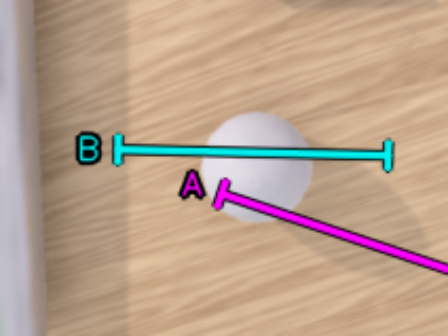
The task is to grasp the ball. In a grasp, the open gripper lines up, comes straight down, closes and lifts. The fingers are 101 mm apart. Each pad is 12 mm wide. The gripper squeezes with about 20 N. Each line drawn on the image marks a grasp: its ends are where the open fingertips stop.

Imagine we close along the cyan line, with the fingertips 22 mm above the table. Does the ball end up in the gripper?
Yes.
